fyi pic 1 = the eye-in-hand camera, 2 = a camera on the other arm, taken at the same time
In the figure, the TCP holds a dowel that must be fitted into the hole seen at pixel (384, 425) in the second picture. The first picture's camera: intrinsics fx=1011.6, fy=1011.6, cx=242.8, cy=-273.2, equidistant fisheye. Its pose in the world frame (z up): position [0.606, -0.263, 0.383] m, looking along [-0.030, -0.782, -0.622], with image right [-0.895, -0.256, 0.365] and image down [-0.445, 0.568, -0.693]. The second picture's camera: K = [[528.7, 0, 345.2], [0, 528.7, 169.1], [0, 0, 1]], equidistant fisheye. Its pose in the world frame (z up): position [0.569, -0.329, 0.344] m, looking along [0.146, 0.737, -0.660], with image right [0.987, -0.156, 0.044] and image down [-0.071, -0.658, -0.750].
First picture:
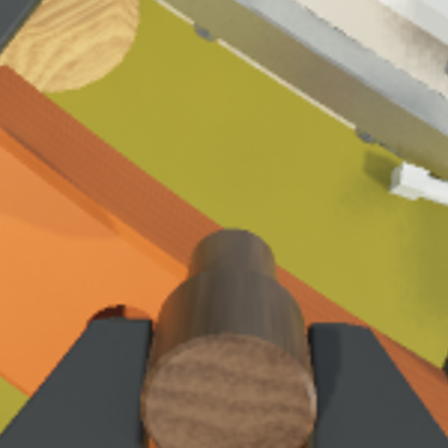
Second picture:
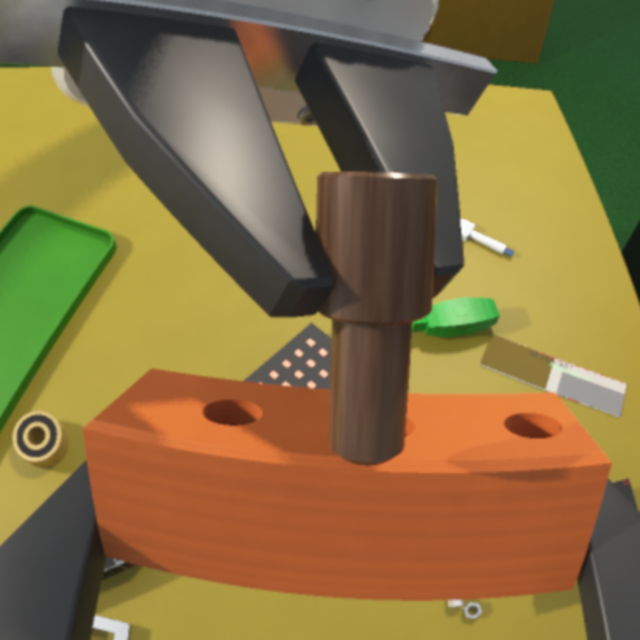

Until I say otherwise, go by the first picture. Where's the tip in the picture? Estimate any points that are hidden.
(232, 264)
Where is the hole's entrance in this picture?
(123, 342)
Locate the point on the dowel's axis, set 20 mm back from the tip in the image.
(230, 335)
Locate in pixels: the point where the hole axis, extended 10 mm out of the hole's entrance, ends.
(113, 375)
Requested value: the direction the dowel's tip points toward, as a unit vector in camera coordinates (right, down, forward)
[0.00, 0.17, 0.99]
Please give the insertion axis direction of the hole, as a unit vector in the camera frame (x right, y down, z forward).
[0.00, 0.21, 0.98]
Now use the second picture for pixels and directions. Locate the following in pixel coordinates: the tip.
(366, 451)
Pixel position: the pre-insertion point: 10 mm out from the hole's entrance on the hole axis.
(388, 369)
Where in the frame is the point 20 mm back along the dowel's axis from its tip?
(372, 304)
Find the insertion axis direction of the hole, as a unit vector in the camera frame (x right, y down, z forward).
[-0.05, 1.00, 0.00]
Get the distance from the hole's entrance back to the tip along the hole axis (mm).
5
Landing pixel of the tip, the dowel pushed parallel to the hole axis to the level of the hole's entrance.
(363, 483)
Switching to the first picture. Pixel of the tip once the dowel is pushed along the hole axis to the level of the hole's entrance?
(232, 250)
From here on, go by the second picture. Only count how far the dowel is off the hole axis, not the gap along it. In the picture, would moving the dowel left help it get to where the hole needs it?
No
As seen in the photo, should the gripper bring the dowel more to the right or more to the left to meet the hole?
It should bring it more to the right.
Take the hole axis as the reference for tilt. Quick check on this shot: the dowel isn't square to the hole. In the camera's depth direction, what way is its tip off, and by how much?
Toward the camera, 2°
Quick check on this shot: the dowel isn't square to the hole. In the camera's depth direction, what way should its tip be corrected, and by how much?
Away from the camera, 2°
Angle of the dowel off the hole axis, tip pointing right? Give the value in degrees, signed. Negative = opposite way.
1
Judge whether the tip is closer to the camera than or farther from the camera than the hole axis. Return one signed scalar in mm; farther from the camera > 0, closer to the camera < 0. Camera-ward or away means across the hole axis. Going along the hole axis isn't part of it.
-18
